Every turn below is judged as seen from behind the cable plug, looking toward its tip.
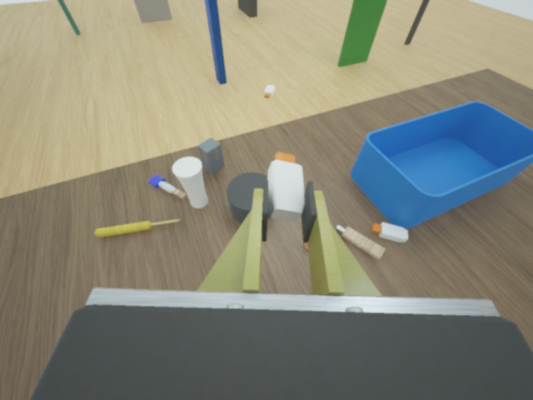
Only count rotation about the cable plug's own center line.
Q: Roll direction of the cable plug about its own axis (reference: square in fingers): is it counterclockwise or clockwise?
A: clockwise

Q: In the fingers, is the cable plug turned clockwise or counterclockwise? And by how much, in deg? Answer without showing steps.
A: clockwise, 14°
